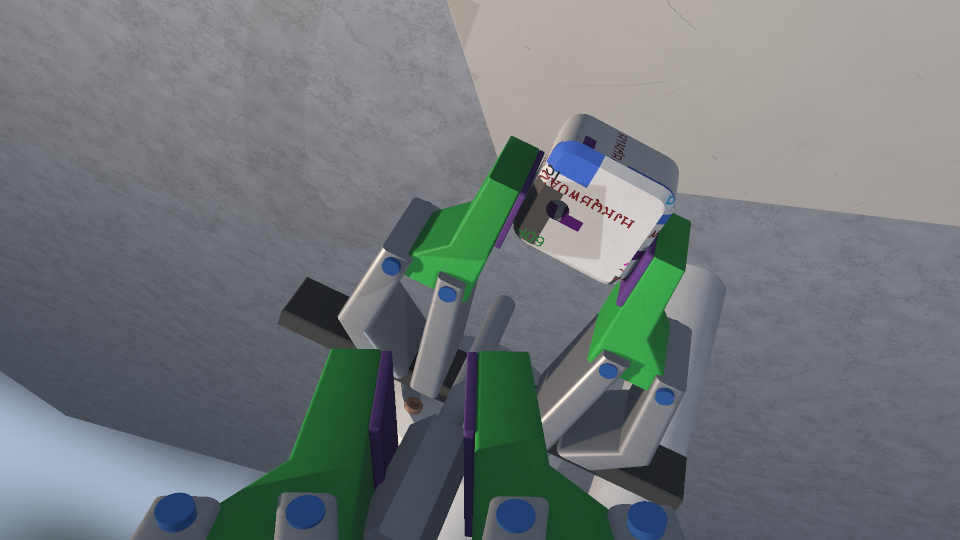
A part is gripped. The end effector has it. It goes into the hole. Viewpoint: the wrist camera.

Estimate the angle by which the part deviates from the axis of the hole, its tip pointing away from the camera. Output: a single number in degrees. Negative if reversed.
1.4
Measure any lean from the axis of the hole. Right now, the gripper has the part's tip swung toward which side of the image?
Right
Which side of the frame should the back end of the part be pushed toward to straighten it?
Right
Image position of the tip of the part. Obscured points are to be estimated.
(505, 302)
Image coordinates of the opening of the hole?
(557, 210)
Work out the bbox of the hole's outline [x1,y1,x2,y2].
[545, 199, 569, 220]
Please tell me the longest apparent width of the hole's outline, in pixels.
24
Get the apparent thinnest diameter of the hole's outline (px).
20
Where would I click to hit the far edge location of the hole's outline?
(553, 219)
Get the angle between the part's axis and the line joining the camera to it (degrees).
36.2
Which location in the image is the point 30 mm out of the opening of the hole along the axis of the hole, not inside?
(530, 284)
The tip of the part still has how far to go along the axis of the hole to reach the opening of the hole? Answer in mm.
38.2 mm
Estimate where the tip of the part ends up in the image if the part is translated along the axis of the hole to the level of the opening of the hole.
(543, 205)
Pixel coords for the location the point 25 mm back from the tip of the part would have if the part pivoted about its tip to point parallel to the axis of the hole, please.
(471, 389)
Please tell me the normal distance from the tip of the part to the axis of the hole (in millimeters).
3.3
